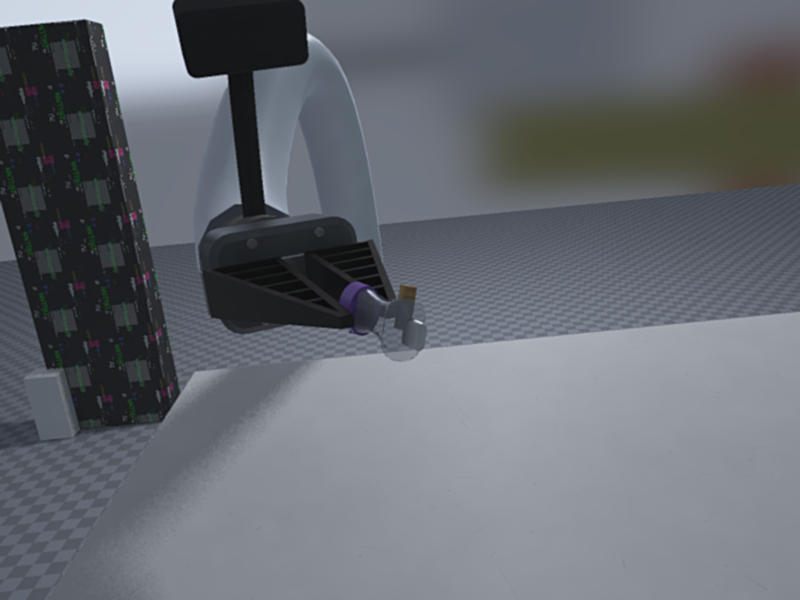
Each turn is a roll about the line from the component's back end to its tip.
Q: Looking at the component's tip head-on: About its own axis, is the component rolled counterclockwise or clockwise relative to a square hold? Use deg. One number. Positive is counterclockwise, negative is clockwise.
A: -17
